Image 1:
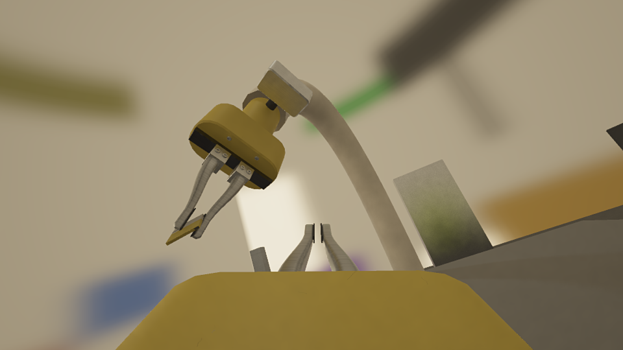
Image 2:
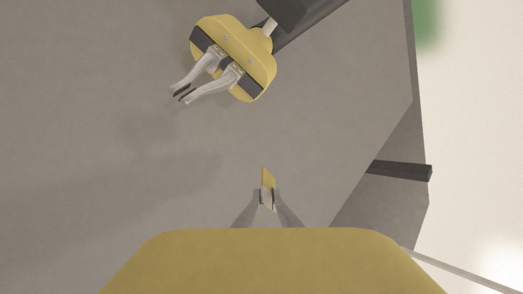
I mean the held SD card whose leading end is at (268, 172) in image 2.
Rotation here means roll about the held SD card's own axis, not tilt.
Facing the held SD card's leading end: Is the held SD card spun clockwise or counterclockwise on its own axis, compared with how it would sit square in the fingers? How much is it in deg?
27 deg clockwise
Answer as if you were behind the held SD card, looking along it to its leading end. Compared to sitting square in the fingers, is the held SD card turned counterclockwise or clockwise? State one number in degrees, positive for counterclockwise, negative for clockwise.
27
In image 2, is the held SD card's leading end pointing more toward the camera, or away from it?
away
